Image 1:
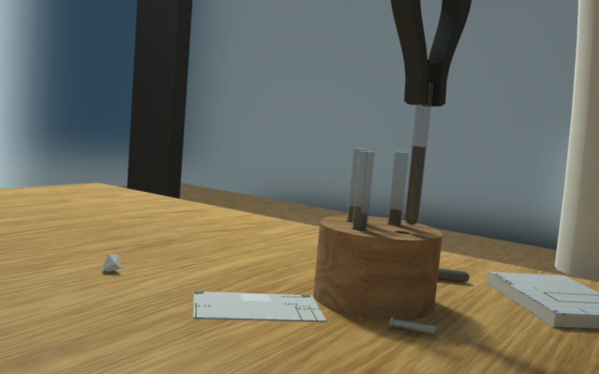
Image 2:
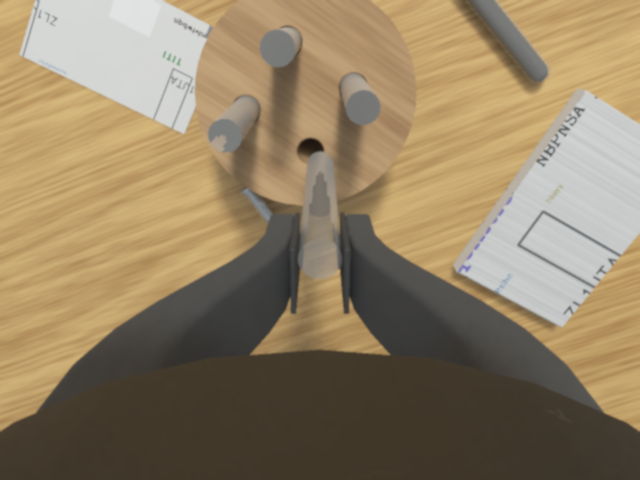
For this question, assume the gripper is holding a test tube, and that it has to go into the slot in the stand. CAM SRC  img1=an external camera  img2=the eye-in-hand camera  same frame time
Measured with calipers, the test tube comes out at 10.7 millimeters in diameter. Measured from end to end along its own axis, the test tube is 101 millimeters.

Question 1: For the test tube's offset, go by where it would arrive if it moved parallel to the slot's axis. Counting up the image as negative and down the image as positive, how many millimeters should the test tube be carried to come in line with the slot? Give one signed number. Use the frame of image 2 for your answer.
-3.1 mm

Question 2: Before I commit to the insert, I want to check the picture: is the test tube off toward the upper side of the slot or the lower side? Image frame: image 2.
It's off toward the lower side in the picture.

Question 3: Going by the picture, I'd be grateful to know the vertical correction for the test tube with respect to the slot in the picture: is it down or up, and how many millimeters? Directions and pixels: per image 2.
Up, 3.1 mm

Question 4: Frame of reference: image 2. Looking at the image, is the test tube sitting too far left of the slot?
No
